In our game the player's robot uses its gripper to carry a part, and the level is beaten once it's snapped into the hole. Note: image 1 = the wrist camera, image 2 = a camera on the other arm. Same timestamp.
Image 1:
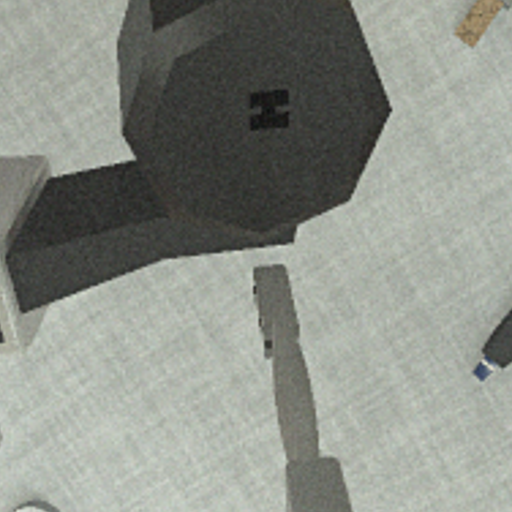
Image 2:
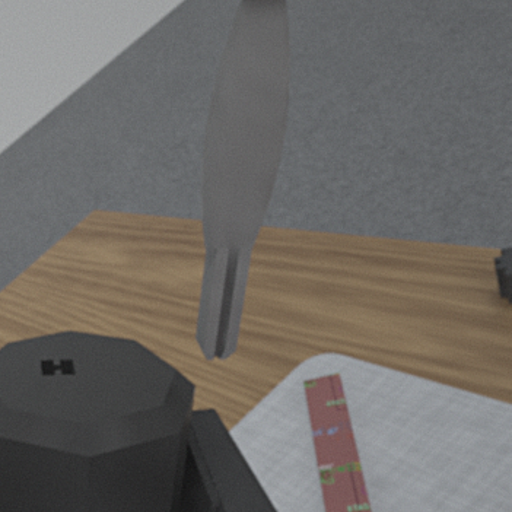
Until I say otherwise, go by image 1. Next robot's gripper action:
Shift the part 4 mm right and 19 mm toward the camera. Then guide it straight in.
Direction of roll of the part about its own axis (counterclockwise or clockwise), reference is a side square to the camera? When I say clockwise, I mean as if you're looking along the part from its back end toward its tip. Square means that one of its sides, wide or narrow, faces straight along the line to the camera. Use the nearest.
clockwise
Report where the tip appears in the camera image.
[268, 273]
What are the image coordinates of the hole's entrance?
[268, 110]
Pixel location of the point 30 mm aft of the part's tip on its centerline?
[300, 435]
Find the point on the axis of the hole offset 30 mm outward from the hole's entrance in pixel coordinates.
[306, 262]
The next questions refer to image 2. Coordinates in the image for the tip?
[213, 355]
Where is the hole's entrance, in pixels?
[57, 367]
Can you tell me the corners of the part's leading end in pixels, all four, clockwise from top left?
[202, 352], [220, 351], [225, 359], [206, 360]
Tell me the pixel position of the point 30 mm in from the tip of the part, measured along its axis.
[250, 90]
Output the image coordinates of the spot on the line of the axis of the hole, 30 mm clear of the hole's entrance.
[61, 115]
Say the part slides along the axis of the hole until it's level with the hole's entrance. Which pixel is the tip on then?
[212, 366]
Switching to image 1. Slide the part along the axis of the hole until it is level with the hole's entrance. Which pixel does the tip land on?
[266, 266]
